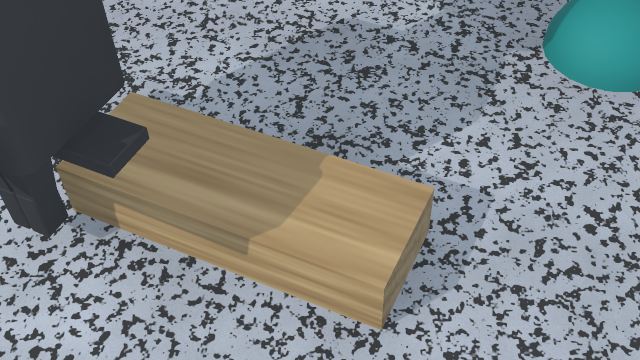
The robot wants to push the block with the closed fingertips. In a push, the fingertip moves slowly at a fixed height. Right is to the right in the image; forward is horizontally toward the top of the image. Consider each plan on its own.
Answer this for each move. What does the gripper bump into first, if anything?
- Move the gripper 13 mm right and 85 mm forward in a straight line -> The block
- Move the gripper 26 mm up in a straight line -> Nothing
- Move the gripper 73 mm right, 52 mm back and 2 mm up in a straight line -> Nothing
